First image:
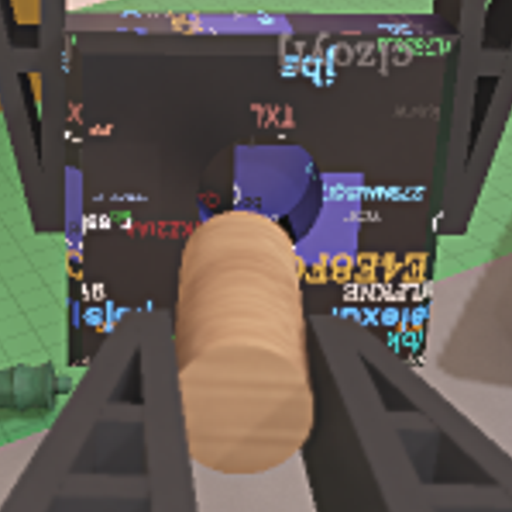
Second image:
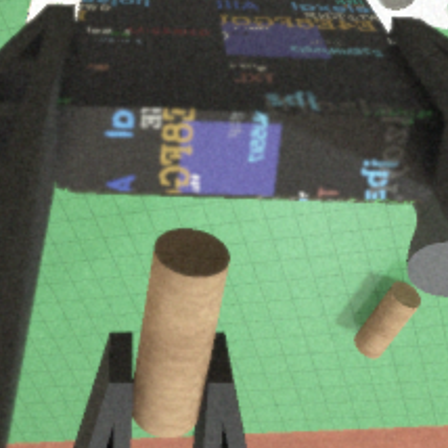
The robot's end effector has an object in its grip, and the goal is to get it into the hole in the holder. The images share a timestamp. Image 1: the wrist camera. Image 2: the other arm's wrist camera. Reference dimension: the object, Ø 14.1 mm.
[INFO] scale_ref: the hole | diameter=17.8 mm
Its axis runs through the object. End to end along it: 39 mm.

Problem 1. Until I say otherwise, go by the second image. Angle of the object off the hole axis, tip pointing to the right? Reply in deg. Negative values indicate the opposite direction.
+5
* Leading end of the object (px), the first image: (238, 265)
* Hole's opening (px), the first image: (260, 196)
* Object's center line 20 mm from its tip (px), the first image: (239, 331)
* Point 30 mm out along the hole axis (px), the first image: (287, 278)
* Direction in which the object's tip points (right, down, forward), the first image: [0.07, -0.42, 0.91]
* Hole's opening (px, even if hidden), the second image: (232, 130)
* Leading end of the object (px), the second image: (192, 251)
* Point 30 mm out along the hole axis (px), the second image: (220, 271)
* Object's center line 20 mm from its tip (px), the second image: (177, 335)
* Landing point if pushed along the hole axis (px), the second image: (201, 129)
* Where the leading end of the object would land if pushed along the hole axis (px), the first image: (222, 197)
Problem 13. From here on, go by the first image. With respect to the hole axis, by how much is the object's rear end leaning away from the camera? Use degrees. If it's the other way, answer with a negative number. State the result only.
-2
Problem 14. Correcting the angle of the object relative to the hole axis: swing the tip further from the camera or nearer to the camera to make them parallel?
Nearer
